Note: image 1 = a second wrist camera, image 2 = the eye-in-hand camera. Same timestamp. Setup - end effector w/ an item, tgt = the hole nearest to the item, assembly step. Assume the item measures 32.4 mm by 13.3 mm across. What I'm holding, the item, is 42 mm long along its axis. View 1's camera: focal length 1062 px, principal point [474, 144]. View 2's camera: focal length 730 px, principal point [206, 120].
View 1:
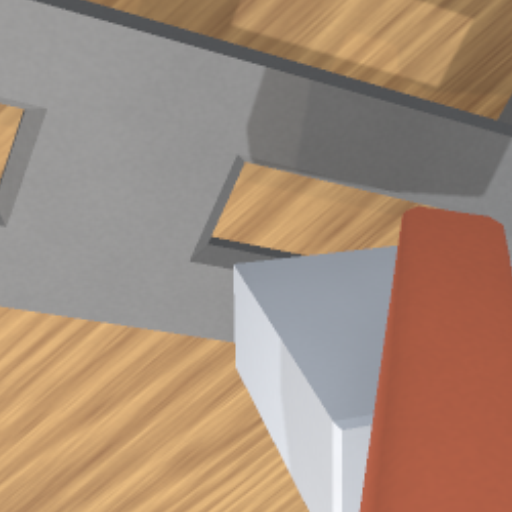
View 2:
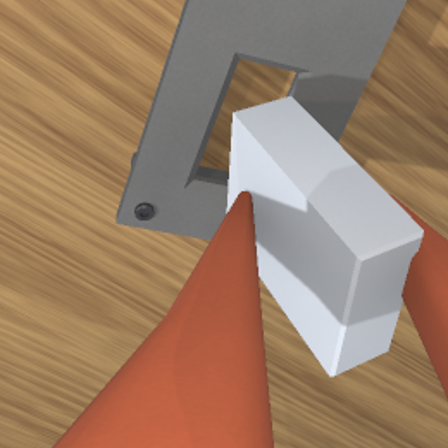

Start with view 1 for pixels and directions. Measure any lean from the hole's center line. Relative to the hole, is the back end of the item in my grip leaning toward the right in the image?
Yes
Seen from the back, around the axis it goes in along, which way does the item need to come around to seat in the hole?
Clockwise
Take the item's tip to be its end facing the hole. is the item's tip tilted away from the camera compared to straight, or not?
yes
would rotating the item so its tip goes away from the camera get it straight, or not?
no
